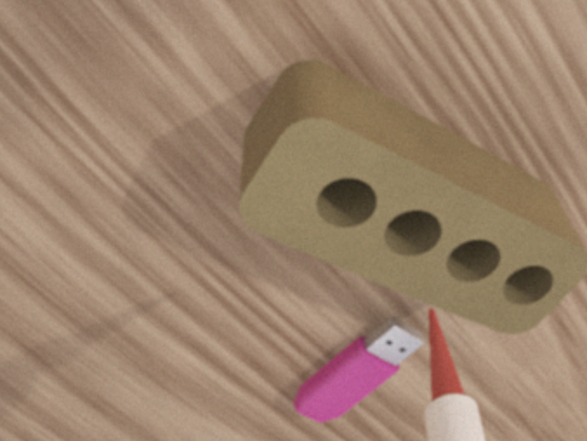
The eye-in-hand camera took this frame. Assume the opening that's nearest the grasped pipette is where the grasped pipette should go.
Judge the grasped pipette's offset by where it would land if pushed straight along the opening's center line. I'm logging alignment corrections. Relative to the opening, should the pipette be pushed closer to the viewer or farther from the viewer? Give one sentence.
It should be pushed closer to the viewer.
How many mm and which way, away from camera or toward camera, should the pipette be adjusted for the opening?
1.6 mm toward the camera.
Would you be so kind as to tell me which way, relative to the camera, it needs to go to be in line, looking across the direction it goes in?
Toward the camera
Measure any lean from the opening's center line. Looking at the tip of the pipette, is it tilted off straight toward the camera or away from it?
Away
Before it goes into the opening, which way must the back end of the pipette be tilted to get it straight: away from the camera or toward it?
The back end must be tilted 2.6° away from the camera.
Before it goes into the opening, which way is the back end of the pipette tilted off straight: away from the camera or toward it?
The back end is tilted 2.6° toward the camera.
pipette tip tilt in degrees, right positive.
2.3
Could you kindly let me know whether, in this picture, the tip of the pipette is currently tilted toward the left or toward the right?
The tip is tilted toward the right.
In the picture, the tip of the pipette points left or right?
right
